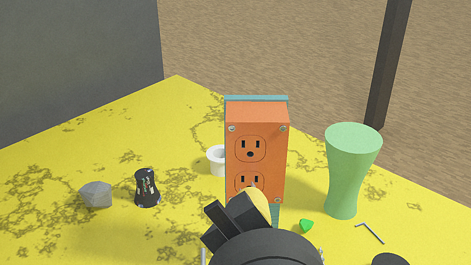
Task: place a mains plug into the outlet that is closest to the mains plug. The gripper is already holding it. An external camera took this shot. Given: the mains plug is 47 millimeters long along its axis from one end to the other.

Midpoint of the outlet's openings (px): [249, 183]
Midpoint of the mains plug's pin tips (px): [250, 191]
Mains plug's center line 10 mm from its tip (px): [250, 197]
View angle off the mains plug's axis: 32.1 degrees
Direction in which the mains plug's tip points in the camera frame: [-0.04, -0.41, 0.91]
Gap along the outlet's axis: 10.8 mm
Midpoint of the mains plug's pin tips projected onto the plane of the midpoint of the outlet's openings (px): [249, 183]

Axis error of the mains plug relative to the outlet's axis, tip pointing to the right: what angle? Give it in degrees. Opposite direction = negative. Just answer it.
-2.8

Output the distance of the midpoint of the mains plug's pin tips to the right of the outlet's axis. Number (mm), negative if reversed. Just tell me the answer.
0.4

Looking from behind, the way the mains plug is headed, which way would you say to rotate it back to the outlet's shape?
Clockwise.

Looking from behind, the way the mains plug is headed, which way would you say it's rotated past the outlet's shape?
Counterclockwise.

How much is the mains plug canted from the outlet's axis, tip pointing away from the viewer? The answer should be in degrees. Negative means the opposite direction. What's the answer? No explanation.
9.3
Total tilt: 9.7 degrees
